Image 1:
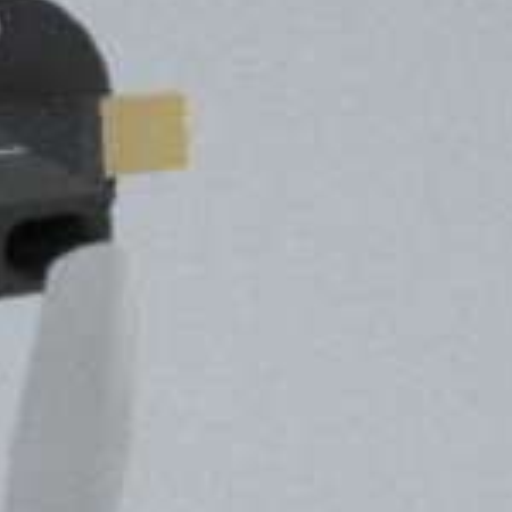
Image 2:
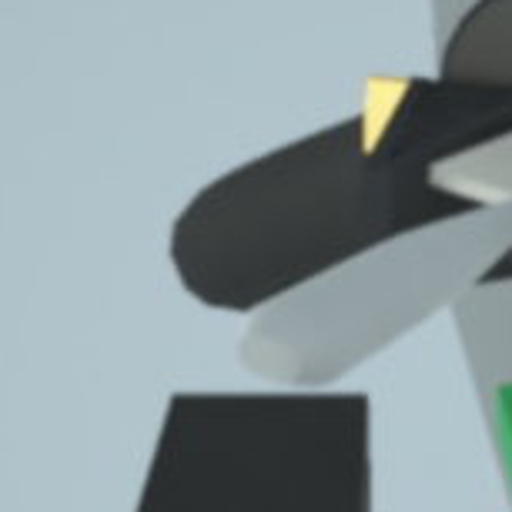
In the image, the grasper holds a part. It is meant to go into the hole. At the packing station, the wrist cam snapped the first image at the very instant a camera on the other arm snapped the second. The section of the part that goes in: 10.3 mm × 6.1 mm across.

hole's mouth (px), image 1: (52, 246)
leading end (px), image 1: (100, 260)
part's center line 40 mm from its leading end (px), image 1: (65, 485)
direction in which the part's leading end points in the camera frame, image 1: [0.00, -0.56, 0.83]
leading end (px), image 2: (268, 359)
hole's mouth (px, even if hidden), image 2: (275, 447)
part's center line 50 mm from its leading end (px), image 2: (472, 240)
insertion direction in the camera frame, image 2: [0.00, 0.56, -0.83]
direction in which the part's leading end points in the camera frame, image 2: [-0.38, 0.33, -0.86]
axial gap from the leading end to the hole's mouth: 12.1 mm
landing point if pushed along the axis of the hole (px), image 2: (252, 440)
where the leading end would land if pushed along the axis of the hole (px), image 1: (66, 238)
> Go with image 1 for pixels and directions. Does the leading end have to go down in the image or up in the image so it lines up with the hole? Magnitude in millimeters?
down, 0.8 mm
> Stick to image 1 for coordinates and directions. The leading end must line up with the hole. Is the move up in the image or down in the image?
down
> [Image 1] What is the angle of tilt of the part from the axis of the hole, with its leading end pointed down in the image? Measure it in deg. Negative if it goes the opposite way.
-13
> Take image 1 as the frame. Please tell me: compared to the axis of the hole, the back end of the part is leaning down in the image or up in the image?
down
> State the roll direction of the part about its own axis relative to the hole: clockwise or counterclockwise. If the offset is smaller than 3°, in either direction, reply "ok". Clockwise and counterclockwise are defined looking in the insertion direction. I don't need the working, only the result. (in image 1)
counterclockwise
